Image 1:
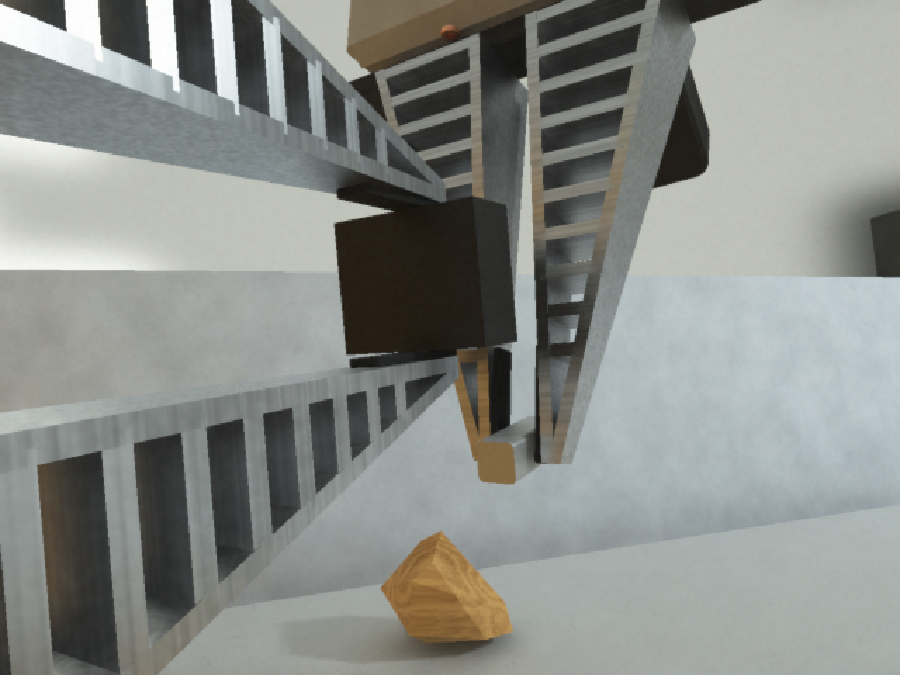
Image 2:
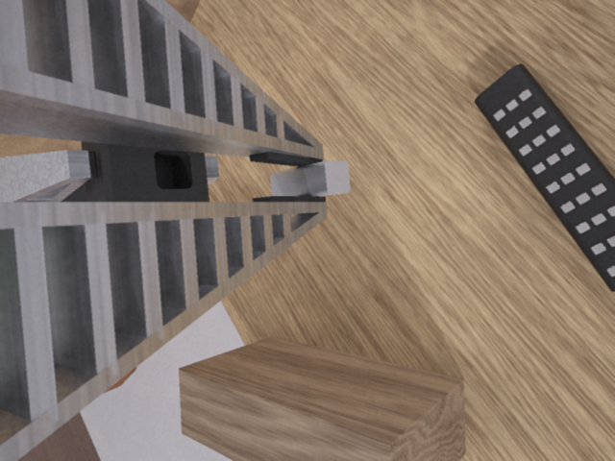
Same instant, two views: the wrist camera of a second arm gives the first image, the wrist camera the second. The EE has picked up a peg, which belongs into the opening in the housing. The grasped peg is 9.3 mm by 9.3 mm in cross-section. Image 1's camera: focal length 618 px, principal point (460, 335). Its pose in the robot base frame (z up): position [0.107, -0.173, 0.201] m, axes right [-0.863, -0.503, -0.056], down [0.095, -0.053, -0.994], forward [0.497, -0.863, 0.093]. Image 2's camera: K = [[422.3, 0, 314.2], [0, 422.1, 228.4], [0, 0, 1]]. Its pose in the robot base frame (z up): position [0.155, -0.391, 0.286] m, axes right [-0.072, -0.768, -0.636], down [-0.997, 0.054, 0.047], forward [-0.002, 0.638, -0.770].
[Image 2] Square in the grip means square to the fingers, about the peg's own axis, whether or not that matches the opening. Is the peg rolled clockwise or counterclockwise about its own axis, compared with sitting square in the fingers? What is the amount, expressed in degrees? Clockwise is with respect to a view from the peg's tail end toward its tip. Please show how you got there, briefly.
Across its tip, its midline runs from (281, 171) to (284, 199)
Square in the fingers, that would run from (281, 171) to (283, 199)
So it's rolled about 2° counterclockwise
Answer: 2° counterclockwise
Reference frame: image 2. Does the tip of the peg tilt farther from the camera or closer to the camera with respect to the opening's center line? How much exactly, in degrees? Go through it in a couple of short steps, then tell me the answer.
If it were straight, the peg would be seen about 40° from end-on
It's seen about 38° from end-on
Its tail end leans 40 - 38 = 2° closer to the camera, so its tip points farther from the camera
Answer: 2° farther
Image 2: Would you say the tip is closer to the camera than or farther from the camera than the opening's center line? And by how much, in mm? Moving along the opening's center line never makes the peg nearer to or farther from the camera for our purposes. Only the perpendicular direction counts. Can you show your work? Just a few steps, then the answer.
Image 2: tip at (282, 185), opening at (174, 170)
Image 1: tip at (495, 462), opening at (460, 296)
Let g be the gap along the axis, d the offset away from image 2's camera, and s the offset downward in image 2
s ≈ 12.2 mm
In image 2 it looks 30.1 mm out along the axis: 0.45 g + 0.89 d - 0.1 s = 30.1
In image 1 it looks 6.5 mm out along the axis: 0.49 g - 0.12 d + 0.86 s = 6.5
Solving: g = 0.4 mm, d = 35.0 mm
Answer: 35.0 mm farther
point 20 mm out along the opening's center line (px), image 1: (499, 295)
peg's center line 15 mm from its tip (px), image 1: (524, 445)
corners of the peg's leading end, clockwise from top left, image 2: (269, 171), (292, 171), (294, 199), (272, 200)
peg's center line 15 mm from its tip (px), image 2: (312, 181)
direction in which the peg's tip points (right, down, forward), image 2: [-0.66, 0.02, 0.75]
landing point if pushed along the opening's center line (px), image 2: (281, 186)
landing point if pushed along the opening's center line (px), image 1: (494, 463)
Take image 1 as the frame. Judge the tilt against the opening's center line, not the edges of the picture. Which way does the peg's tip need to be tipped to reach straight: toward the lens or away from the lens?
Toward the lens, by 2°.
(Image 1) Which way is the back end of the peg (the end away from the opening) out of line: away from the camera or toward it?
Toward it
